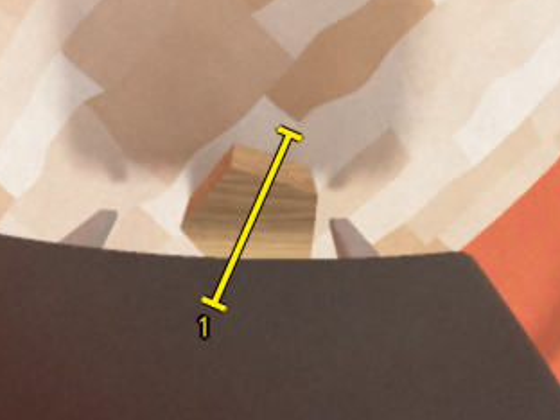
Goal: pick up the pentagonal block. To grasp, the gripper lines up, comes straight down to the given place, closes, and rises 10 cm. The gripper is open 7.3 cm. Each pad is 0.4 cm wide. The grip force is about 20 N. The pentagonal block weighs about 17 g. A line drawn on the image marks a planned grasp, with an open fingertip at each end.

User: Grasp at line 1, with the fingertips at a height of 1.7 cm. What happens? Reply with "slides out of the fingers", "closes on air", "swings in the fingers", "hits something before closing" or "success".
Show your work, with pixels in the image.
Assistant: Open fingertips: (213, 304) and (289, 133)
Way in: clear.
The fingers overlap it by 0.4 cm from their tips.
Width at the pads: 4.2 cm
Once gripped, the pads press on it about 20° from head-on.
Weight: about 17 g
Center of mass: (254, 215), 0.2 cm horizontally from the middle of where it's gripped
The pads can hold that.
Answer: success
